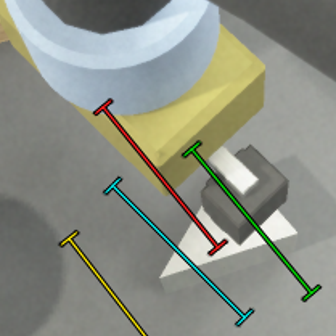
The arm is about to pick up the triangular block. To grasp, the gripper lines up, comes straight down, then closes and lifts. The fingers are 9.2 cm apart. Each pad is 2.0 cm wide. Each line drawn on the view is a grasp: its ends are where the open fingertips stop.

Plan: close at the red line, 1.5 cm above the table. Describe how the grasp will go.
A finger hits the triangular block on the way in.
